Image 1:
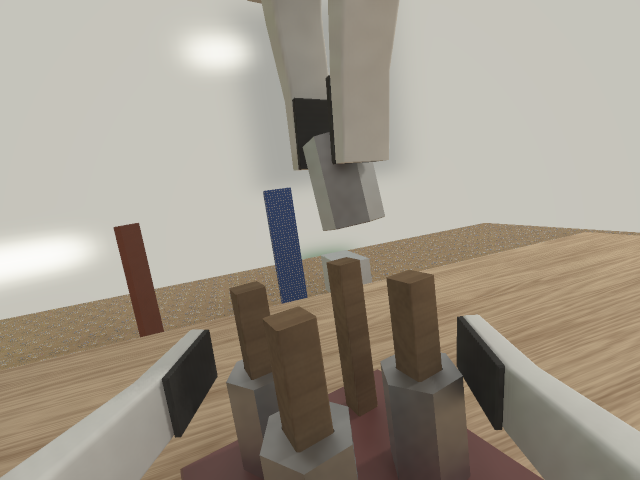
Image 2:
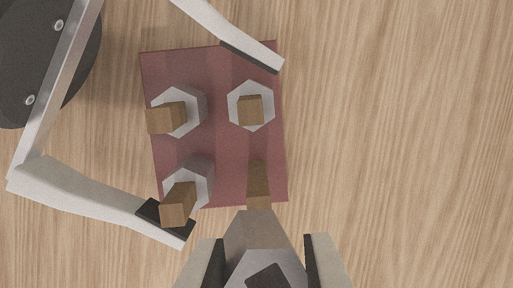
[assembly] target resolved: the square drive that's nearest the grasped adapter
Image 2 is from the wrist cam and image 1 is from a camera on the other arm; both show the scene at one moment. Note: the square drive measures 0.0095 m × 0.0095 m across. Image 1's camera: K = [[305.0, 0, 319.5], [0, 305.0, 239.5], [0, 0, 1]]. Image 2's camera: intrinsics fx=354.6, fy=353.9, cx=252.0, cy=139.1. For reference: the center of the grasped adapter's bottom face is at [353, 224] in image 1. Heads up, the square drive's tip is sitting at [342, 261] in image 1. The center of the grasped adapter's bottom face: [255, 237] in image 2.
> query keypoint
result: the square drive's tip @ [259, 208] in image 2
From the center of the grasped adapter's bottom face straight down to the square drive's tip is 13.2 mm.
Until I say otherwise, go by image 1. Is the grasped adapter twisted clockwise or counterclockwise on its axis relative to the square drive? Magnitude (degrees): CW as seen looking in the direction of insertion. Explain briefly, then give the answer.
Across its leading end, its midline runs from [331, 228] to [378, 219]
Matched to the square drive, that would run from [339, 226] to [370, 221]
So it's rolled about 24° counterclockwise
Final answer: counterclockwise, 24°

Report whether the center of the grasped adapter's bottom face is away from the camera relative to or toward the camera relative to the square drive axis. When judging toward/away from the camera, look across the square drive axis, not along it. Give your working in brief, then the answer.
Image 1: leading end at [353, 224], square drive at [342, 261]
Image 2: leading end at [255, 237], square drive at [259, 208]
Let g be the gap along the axis, d the offset away from image 1's camera, and s the offset to the right in image 1
s ≈ 5.8 mm
In image 1 it looks 13.1 mm out along the axis: 0.97 g + 0.23 d - 0.01 s = 13.1
In image 2 it looks -1.9 mm across the axis (right is positive): 0.86 d - 0.51 s = -1.9
Solving: g = 13.3 mm, d = 1.2 mm
Final answer: away

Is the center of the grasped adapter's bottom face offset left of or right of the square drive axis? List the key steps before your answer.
Leading end at [353, 224], square drive at [342, 261]
Gap along the axis ≈ 13.2 mm
Pushed straight on, it lands at [358, 258]
Its miss has a component of 15.4 px right
Scale that way ≈ 2.66 px/mm
Offset = 15.4 / 2.66 = 5.8 mm
Final answer: right

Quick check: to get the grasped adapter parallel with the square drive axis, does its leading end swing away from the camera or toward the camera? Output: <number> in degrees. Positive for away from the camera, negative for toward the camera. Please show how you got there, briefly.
If it were straight, the grasped adapter would be seen about 84° from end-on
It's seen about 87° from end-on
Its tail end leans 87 - 84 = 3° away from the camera, so its leading end points toward the camera
Final answer: 3
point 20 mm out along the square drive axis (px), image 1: [335, 208]
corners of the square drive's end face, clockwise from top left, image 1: [325, 262], [346, 257], [360, 259], [339, 265]
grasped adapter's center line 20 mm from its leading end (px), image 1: [341, 171]
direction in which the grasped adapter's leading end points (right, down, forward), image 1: [0.24, 0.97, 0.07]
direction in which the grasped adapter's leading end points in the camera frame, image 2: [-0.10, -0.12, 0.99]
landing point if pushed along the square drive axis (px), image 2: [255, 222]
